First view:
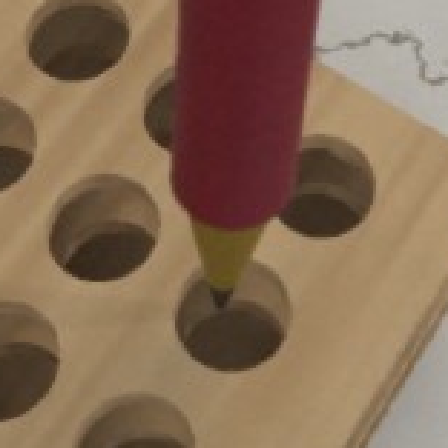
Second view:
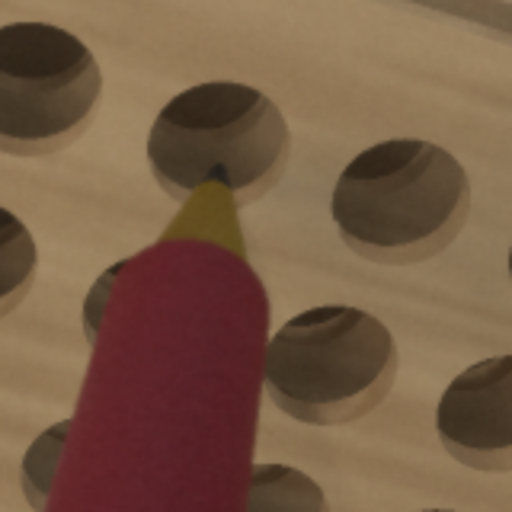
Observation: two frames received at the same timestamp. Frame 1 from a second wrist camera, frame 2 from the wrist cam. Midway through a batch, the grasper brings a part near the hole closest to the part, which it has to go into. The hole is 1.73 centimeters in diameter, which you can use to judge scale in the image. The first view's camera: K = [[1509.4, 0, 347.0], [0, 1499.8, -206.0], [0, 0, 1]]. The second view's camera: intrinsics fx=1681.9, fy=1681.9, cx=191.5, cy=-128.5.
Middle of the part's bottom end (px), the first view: (220, 304)
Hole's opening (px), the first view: (232, 312)
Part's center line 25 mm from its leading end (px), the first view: (229, 209)
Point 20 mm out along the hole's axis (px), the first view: (231, 262)
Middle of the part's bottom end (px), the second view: (219, 169)
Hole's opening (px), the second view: (219, 147)
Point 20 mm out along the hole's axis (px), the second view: (235, 228)
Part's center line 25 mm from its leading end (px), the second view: (197, 273)
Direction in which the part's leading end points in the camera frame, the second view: [0.11, -0.27, 0.96]
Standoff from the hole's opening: 2 mm
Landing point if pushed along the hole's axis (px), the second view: (218, 162)
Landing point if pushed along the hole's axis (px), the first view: (220, 309)
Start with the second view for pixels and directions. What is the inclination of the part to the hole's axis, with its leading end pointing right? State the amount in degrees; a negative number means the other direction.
10
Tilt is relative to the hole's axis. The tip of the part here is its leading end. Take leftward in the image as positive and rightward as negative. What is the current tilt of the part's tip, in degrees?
-10°
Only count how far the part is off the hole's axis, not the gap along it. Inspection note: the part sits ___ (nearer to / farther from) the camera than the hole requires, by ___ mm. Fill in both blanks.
Farther from, 2 mm
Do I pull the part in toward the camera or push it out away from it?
Pull it in toward the camera, 2 mm.
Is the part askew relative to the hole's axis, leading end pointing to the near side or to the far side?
Far side
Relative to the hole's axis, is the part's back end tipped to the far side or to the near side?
Near side
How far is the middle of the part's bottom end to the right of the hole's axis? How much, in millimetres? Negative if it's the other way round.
0
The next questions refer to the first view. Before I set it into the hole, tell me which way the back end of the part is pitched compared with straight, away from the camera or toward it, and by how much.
Away from the camera by 10°
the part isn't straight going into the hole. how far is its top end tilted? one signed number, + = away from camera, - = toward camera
+10°
